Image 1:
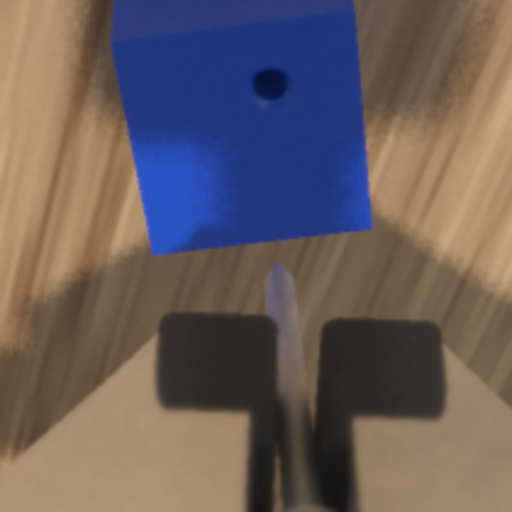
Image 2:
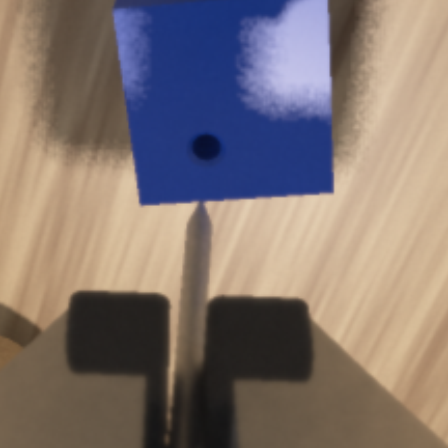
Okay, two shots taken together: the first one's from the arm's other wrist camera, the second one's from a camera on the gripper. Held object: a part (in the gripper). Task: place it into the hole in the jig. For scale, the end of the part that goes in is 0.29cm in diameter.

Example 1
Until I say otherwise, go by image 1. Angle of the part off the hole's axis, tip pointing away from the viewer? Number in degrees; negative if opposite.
10
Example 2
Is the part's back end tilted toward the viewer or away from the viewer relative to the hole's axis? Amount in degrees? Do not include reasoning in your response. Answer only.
toward, 10°
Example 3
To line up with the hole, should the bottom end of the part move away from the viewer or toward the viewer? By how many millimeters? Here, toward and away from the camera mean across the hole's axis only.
toward, 6.2 mm
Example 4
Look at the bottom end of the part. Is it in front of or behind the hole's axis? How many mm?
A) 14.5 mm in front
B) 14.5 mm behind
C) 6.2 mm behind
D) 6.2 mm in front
C
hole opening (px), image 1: [270, 87]
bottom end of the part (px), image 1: [277, 263]
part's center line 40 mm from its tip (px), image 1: [300, 489]
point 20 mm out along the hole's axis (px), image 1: [279, 183]
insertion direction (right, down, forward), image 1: [-0.01, -0.63, 0.78]
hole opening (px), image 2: [206, 149]
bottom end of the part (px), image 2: [201, 201]
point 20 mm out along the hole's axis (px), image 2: [198, 225]
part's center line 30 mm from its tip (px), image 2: [186, 398]
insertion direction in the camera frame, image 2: [0.11, -0.58, 0.81]
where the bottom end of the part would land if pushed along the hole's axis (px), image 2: [210, 107]
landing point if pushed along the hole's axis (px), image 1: [266, 136]
